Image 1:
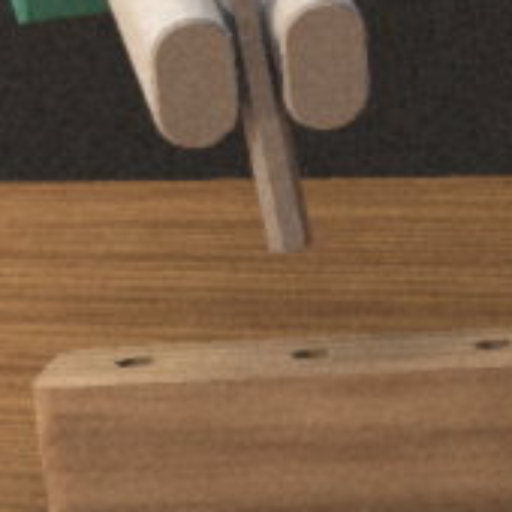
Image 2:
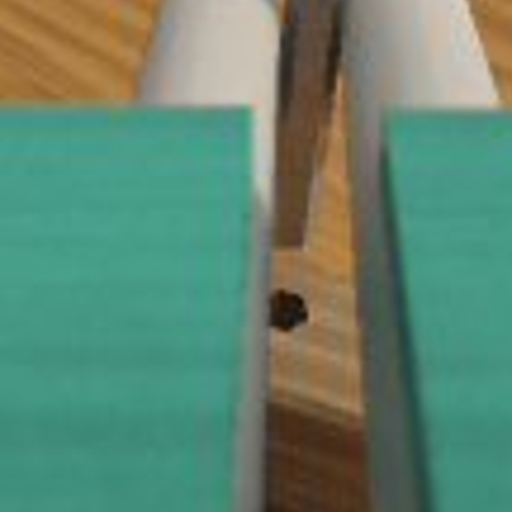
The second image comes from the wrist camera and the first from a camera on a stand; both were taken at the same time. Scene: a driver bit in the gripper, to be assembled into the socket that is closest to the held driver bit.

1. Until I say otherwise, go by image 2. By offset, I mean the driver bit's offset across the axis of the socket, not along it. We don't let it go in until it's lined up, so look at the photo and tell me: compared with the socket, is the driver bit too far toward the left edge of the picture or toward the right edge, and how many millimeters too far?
Toward the right edge, 1 mm
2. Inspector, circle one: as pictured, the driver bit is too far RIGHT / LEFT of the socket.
Right
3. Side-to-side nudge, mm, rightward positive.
-1 mm
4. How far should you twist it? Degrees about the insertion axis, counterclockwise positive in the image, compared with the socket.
-20.7
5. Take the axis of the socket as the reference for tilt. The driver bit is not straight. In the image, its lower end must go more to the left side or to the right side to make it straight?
right
